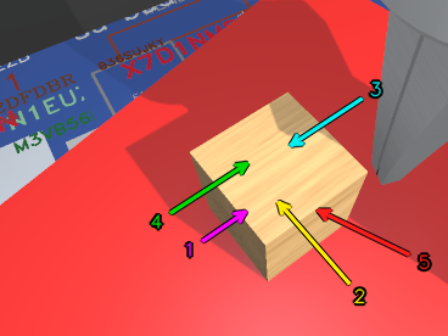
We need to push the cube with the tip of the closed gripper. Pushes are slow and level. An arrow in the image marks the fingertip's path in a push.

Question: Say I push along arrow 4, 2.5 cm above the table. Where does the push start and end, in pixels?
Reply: From (171, 212) to (246, 163)

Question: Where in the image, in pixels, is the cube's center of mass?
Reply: (277, 192)

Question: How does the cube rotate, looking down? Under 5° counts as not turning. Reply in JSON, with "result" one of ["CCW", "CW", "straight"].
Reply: {"result": "CW"}
